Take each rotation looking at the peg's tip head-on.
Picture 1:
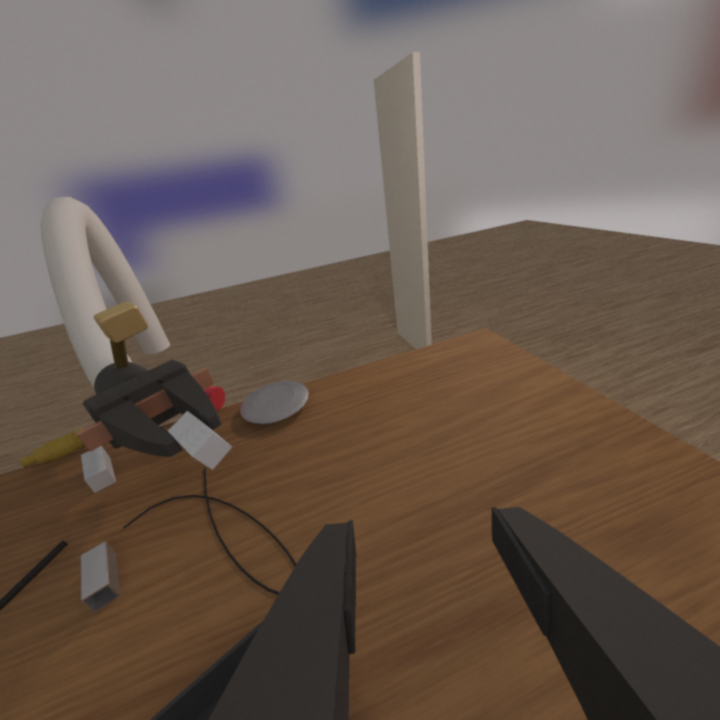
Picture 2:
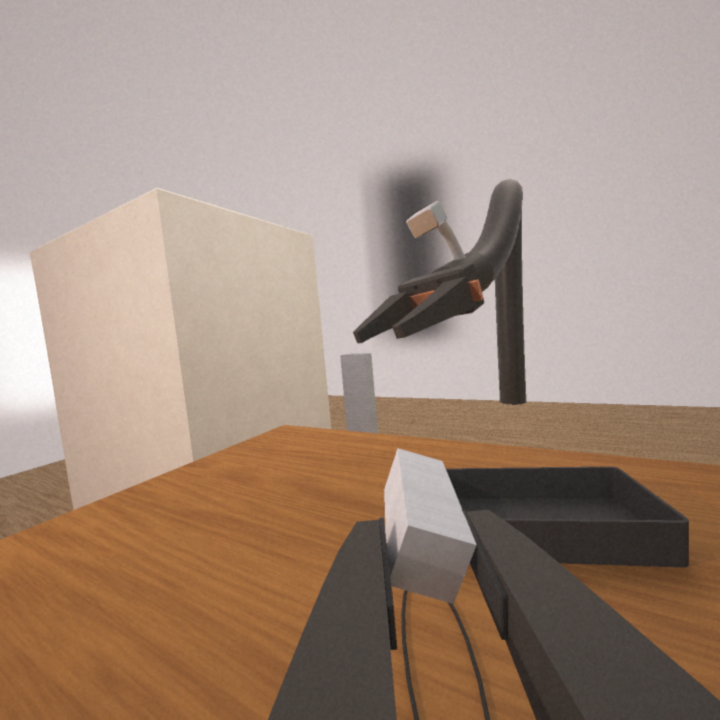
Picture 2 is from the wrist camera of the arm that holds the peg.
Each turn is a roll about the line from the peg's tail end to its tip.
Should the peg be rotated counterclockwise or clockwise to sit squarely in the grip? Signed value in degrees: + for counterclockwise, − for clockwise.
-21
